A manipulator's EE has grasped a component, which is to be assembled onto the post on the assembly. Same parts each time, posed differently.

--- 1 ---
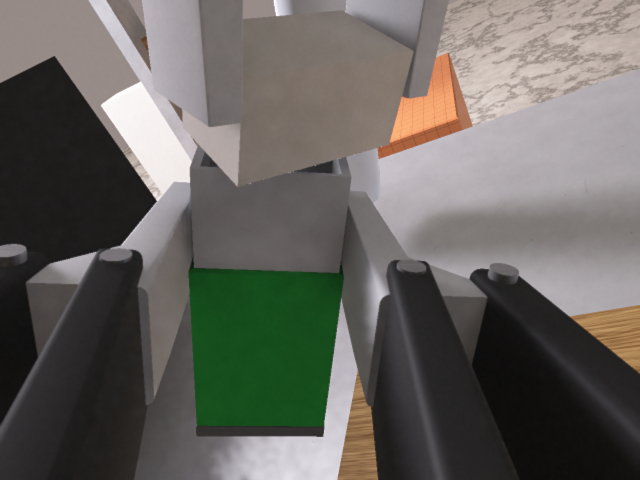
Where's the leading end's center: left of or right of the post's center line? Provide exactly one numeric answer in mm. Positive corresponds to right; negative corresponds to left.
3.3
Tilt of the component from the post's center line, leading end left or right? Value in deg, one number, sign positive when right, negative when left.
-2.8
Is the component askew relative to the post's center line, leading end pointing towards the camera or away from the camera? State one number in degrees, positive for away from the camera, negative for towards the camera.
10.0

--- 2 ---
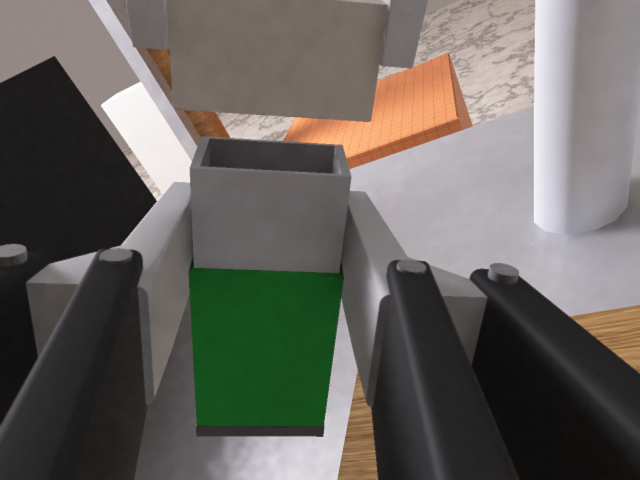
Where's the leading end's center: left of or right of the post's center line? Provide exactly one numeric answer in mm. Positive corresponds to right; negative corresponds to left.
0.0
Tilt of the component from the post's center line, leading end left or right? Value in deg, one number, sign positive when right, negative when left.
0.0
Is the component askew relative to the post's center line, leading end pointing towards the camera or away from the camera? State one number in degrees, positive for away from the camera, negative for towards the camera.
0.0

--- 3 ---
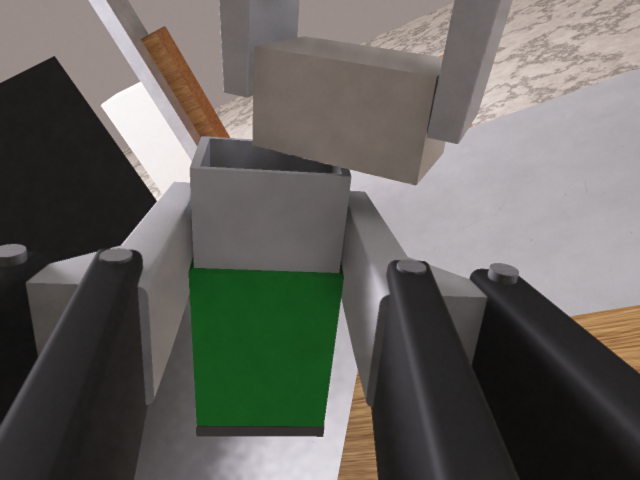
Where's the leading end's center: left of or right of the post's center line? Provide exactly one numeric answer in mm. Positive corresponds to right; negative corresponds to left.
16.7
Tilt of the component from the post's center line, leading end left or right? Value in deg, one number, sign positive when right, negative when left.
0.4
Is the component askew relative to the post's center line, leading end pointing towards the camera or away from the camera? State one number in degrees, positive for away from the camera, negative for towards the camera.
-2.1

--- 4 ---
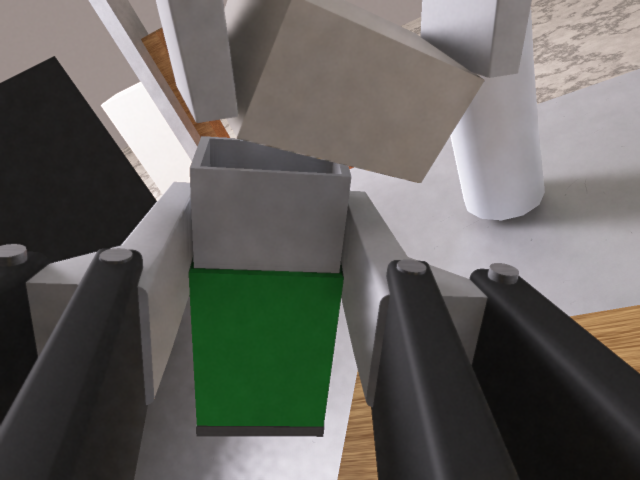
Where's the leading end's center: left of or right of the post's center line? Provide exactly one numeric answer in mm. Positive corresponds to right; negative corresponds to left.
7.7
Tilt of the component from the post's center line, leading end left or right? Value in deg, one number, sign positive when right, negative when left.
-20.0

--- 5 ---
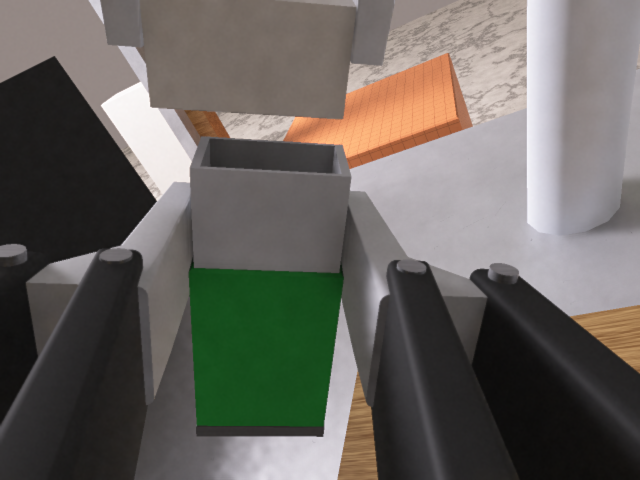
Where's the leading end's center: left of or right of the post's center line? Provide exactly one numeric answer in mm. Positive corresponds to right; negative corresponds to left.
-4.8
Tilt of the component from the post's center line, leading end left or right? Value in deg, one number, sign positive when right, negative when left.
0.2
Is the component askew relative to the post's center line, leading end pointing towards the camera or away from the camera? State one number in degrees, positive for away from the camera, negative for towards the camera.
3.3
